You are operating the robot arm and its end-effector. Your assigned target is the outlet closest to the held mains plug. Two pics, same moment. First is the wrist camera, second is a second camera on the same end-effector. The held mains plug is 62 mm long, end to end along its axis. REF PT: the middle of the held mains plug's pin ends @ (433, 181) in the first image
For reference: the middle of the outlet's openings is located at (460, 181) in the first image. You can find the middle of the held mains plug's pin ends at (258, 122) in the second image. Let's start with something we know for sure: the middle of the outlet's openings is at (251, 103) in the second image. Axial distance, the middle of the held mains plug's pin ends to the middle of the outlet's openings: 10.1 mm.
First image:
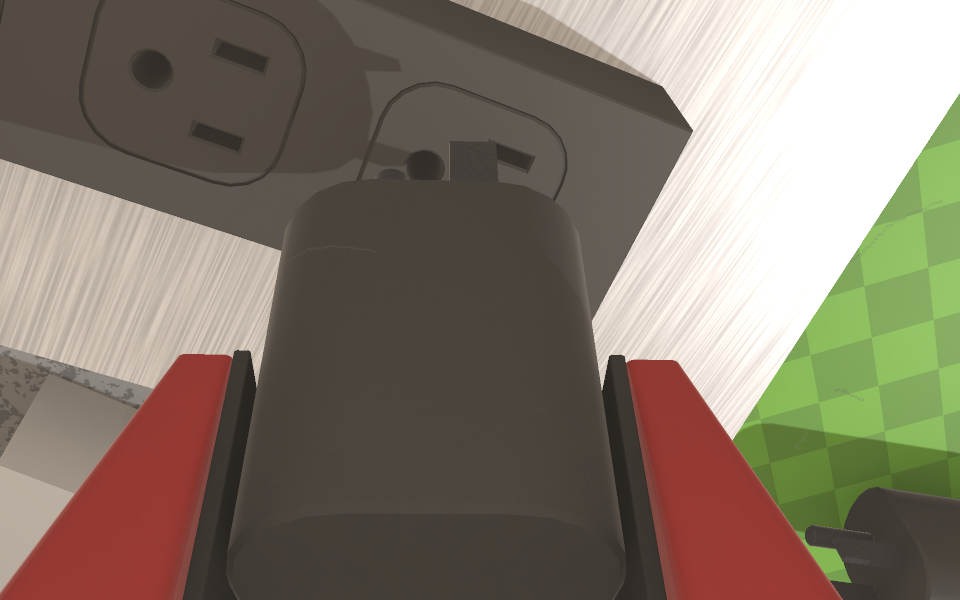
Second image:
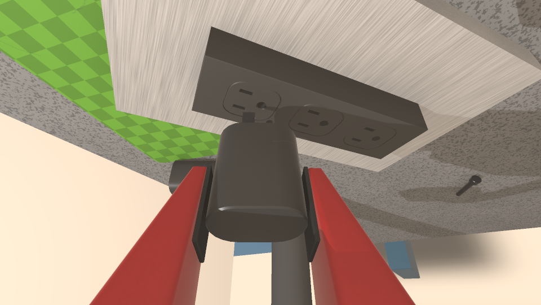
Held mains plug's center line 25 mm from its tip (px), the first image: (432, 306)
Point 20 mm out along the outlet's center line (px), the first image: (465, 240)
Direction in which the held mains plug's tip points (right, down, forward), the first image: [-0.02, -0.70, 0.72]
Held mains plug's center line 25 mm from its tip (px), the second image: (258, 155)
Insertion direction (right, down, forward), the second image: [0.01, -0.86, 0.52]
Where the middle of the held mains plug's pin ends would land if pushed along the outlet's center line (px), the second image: (259, 108)
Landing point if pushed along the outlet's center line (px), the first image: (433, 154)

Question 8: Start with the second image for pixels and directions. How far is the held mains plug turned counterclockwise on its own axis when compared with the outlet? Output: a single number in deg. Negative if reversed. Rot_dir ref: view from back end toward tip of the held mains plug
20

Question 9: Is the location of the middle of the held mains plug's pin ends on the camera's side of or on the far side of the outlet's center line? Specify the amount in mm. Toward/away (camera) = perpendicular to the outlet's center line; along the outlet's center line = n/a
4.2 mm to the far side

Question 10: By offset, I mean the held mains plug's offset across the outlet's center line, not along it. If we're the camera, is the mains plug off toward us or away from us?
away from us

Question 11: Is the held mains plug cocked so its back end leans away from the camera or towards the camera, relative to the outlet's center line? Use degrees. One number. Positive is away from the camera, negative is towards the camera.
-15

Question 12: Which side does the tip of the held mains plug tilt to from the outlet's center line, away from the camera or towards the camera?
Away

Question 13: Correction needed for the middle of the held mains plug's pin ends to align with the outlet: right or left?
Left

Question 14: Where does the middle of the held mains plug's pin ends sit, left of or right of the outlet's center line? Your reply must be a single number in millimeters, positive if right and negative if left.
4.3

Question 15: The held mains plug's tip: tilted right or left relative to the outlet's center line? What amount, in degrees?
1 degree left

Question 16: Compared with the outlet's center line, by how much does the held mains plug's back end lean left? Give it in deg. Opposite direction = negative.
-1
